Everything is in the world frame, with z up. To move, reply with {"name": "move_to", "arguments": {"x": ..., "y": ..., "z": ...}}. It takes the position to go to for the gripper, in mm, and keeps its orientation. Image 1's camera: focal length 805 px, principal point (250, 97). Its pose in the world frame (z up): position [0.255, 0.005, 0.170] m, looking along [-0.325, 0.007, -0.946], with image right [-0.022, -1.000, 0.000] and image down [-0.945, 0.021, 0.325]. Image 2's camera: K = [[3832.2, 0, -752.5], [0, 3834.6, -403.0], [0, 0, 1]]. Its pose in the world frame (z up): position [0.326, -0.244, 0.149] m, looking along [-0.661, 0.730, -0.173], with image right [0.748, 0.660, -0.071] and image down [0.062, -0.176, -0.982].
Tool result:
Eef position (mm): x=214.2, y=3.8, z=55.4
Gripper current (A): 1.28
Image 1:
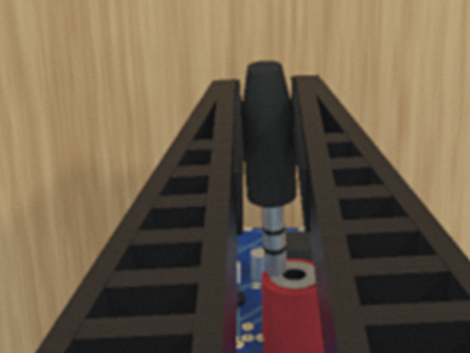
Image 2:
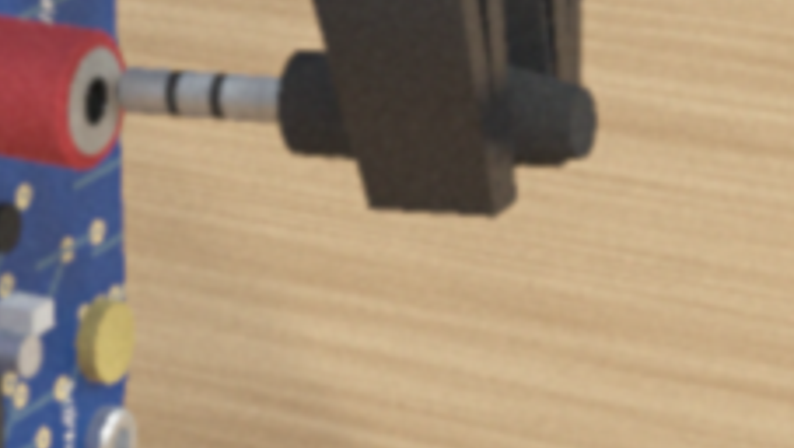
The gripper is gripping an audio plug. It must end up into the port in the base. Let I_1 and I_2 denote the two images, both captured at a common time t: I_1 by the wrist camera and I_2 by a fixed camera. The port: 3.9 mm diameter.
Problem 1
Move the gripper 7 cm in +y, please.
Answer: {"name": "move_to", "arguments": {"x": 214.2, "y": 73.8, "z": 55.4}}

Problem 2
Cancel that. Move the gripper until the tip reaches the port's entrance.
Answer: {"name": "move_to", "arguments": {"x": 213.5, "y": 0.9, "z": 55.2}}

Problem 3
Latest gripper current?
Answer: 1.28 A
